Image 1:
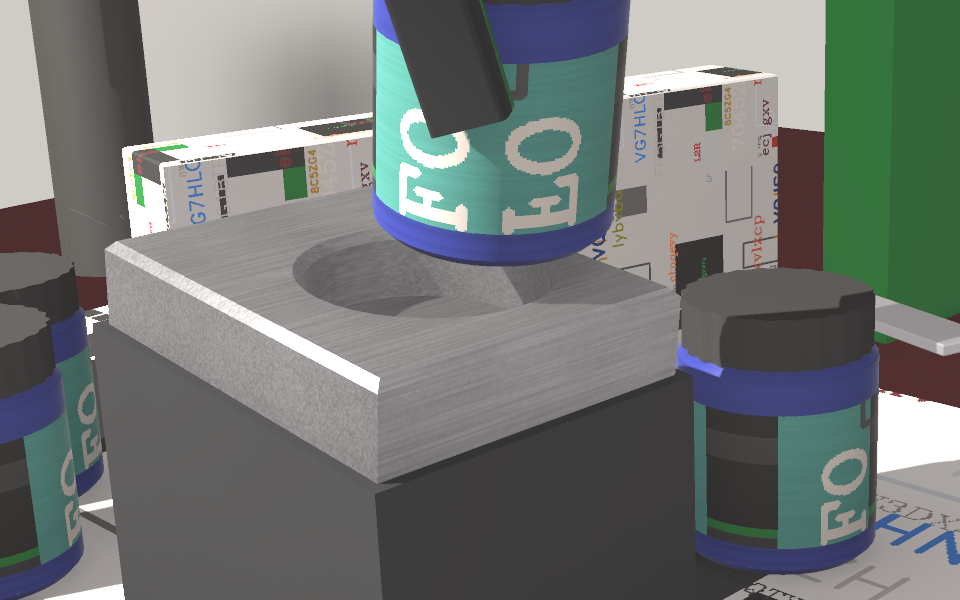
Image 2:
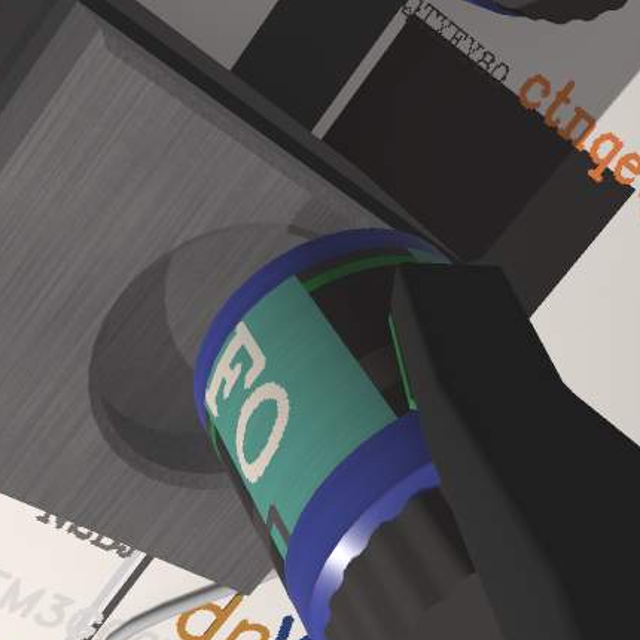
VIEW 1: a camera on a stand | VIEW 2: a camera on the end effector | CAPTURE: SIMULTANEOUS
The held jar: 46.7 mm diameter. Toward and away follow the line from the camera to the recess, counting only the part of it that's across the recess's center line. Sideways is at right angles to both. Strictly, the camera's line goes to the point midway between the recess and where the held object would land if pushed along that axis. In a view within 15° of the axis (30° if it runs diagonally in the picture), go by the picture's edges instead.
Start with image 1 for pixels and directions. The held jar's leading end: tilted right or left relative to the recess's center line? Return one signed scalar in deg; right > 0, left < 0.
-0.4
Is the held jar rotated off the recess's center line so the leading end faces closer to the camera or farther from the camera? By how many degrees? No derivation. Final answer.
6.6° farther
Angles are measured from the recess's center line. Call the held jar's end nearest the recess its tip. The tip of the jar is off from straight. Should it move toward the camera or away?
toward
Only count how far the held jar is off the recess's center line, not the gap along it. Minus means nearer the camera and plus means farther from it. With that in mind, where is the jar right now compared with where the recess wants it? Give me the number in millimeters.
+4.4 mm
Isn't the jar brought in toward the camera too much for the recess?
No
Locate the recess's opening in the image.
[426, 268]
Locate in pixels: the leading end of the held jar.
[492, 217]
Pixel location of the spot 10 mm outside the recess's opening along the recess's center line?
[427, 219]
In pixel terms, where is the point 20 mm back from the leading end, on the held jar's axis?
[496, 121]
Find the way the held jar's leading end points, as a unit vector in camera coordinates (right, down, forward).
[-0.03, 0.89, 0.46]
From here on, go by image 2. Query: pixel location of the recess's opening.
[239, 364]
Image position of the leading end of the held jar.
[327, 348]
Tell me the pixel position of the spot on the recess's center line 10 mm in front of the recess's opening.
[259, 396]
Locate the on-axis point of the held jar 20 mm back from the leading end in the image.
[382, 427]
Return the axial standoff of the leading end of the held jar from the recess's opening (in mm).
9.3
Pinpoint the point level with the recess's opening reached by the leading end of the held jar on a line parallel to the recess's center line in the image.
[306, 320]
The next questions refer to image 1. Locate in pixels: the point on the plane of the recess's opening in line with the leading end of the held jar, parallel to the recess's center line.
[491, 262]
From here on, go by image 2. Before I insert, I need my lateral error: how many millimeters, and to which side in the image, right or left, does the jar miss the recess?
13.3 mm, right
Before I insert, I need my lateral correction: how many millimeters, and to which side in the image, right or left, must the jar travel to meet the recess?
13.3 mm, left
